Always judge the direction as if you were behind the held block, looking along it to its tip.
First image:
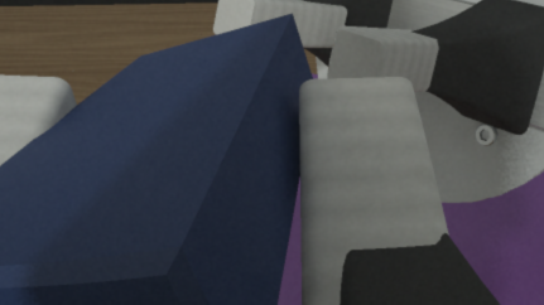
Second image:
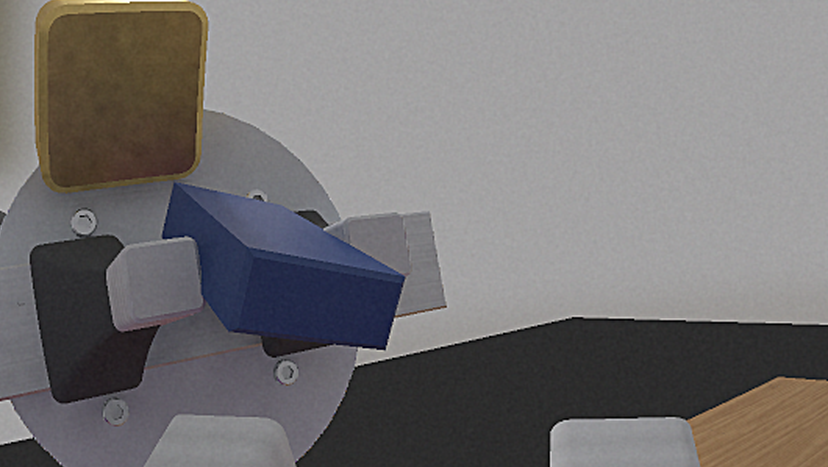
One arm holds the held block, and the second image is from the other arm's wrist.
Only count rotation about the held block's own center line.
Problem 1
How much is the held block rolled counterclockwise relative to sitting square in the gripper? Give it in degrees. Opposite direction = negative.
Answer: +16
